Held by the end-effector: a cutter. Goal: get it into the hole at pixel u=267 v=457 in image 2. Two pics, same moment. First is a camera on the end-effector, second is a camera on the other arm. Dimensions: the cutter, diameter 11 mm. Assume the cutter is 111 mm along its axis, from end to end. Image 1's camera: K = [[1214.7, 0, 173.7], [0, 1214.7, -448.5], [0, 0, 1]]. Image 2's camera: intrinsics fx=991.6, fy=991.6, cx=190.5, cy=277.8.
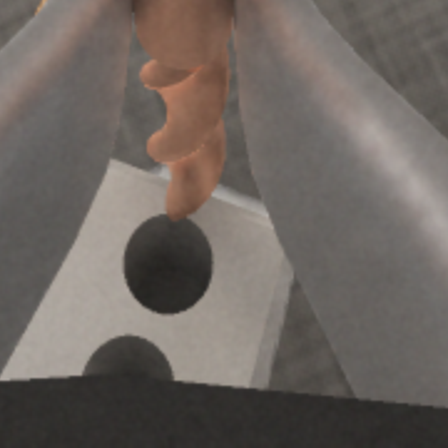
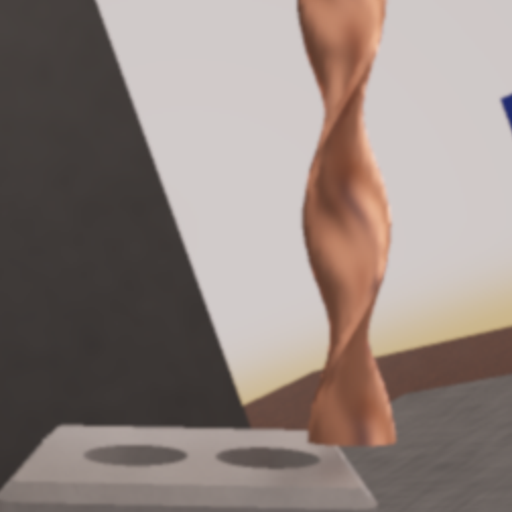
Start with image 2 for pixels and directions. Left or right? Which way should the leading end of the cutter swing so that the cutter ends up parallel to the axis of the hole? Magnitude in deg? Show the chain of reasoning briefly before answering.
Leading end at [351, 442]
50 mm back along its center line: [342, 38]
If it were straight, that would be at [360, 39]
The difference has a component of 18.6 px left
At about 8.21 px/mm, that's 18.6 / 8.21 = 2.3 mm
Its tail end leans asin(2.3 / 50) = 3° that way, so its leading end points right
=> left, 3°

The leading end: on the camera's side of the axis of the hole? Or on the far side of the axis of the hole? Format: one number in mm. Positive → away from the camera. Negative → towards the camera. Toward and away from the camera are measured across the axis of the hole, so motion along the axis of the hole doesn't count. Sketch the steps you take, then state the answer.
Image 2: leading end at [351, 442], hole at [267, 457]
Image 1: leading end at [186, 182], hole at [168, 262]
Let g be the gap along the axis, d the offset away from image 2's camera, and s the offset to the right in image 2
s ≈ 10.3 mm
In image 2 it looks 2.3 mm out along the axis: 0.98 g + 0.2 d - 0.01 s = 2.3
In image 1 it looks 3.4 mm across the axis (right is positive): -0.87 d + 0.49 s = 3.4
Solving: g = 2.1 mm, d = 1.9 mm
=> +1.9

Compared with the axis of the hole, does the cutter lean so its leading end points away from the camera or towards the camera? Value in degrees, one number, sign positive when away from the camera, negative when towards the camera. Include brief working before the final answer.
If it were straight, the cutter would be seen about 80° from end-on
It's seen about 78° from end-on
Its tail end leans 80 - 78 = 2° towards the camera, so its leading end points away from the camera
=> +2
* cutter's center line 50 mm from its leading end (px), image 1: [184, 59]
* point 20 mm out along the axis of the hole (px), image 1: [165, 217]
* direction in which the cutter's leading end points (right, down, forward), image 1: [0.01, 0.68, 0.74]
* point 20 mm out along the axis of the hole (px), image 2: [270, 296]
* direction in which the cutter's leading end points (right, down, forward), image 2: [0.03, 1.00, 0.04]
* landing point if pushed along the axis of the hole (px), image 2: [351, 458]
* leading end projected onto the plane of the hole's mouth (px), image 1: [187, 187]

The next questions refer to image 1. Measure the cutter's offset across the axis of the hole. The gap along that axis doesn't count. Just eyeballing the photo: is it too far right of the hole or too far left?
It's too far right.

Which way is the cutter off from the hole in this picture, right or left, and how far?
Right, 3.1 mm
